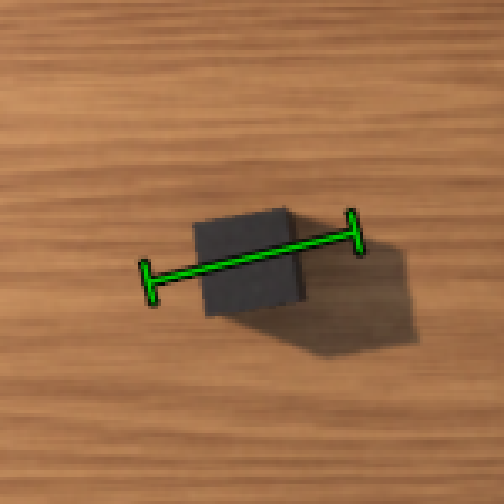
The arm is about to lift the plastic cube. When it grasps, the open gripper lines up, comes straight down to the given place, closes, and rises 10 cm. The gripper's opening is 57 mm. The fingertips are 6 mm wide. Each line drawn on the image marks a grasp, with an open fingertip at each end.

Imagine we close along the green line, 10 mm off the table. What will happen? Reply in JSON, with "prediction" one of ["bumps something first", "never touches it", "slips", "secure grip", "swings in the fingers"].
{"prediction": "secure grip"}
